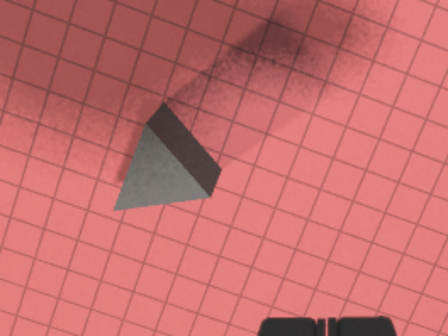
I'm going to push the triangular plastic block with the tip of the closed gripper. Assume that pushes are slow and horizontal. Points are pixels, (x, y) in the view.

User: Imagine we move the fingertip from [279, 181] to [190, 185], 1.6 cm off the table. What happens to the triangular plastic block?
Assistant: It slides, and turns clockwise by about 35° (seen from above).

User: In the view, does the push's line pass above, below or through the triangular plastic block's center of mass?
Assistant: Below it

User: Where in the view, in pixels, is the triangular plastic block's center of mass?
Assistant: [165, 163]

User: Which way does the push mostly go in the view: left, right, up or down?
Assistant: left
